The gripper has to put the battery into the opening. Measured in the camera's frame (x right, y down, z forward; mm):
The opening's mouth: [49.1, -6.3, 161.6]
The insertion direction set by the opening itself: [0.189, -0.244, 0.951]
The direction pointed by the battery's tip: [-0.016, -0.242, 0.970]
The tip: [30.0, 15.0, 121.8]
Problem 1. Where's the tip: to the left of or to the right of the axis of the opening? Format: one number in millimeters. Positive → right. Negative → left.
-10.4
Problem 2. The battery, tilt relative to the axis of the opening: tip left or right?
Left
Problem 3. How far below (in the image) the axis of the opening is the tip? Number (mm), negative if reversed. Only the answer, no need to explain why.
+10.8
